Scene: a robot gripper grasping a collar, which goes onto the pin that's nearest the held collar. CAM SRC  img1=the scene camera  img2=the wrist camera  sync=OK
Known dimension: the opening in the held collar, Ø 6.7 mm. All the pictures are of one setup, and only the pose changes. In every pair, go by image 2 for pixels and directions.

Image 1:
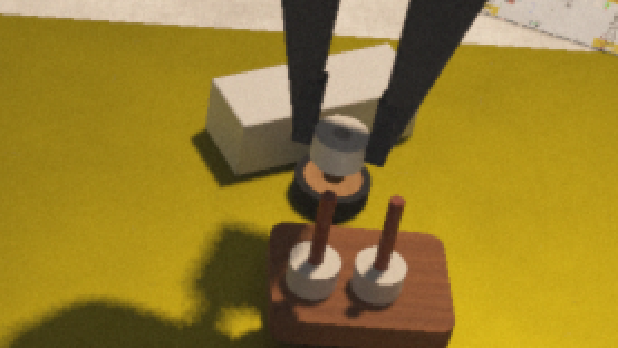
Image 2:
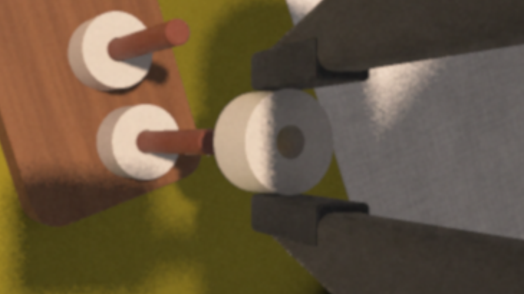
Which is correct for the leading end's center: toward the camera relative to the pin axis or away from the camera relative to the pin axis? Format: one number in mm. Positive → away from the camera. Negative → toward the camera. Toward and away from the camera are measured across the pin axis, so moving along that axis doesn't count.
0.0

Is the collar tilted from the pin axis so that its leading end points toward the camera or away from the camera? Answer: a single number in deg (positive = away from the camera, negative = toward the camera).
0

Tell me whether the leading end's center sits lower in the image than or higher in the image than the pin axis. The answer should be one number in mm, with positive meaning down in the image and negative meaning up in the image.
0.0

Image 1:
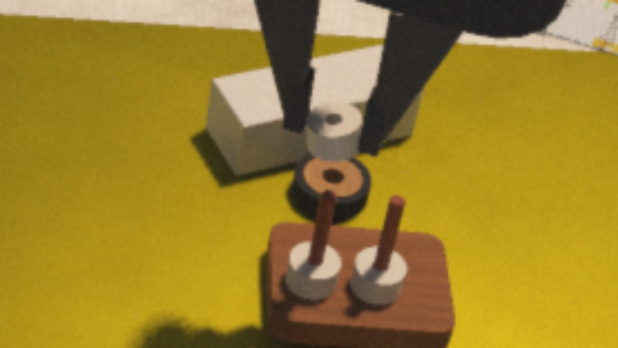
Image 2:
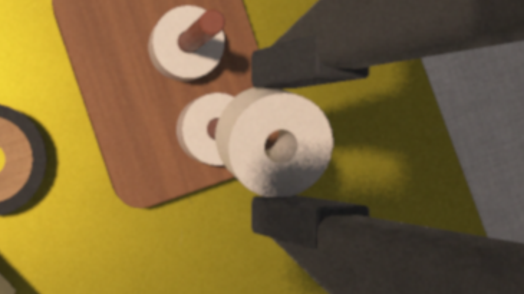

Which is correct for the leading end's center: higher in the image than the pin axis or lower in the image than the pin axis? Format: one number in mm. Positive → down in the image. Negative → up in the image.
2.2

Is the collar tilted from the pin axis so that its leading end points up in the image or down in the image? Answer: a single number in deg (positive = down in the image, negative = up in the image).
-11

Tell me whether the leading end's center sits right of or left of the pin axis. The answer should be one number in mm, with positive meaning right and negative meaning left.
-2.3

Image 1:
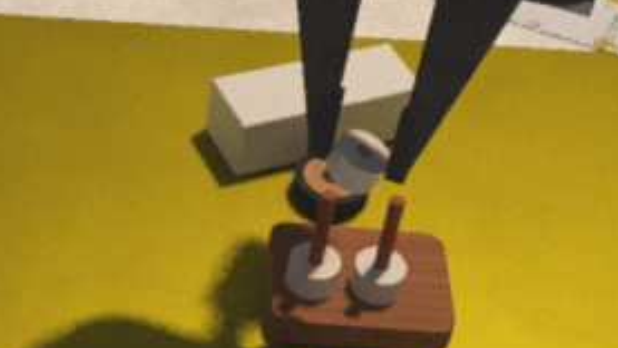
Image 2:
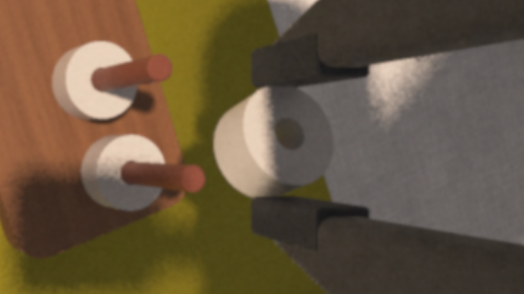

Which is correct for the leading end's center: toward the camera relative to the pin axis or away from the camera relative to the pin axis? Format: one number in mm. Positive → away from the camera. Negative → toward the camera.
4.5

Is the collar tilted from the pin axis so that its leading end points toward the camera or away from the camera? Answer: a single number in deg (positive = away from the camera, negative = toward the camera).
2

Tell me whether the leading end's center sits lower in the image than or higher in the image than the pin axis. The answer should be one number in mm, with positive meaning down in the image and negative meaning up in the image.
-6.8
